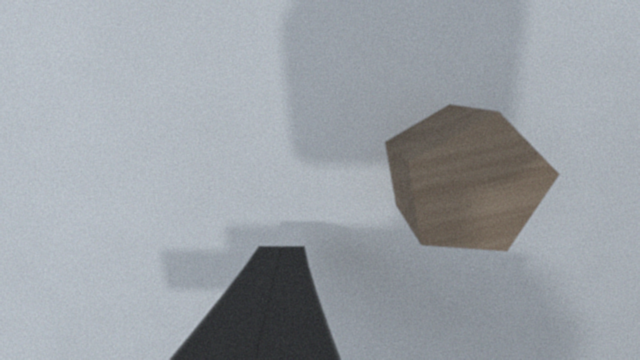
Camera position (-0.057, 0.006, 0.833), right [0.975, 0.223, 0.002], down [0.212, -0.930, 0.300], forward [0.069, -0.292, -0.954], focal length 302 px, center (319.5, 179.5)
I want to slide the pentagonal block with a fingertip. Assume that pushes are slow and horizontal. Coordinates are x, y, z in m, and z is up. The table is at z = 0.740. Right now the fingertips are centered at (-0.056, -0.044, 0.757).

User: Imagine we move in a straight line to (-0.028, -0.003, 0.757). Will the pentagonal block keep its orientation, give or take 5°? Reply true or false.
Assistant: false

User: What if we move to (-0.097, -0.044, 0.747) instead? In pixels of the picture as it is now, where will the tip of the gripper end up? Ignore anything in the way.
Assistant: (158, 218)

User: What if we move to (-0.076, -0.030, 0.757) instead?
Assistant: (219, 204)

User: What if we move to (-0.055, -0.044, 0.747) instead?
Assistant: (292, 245)
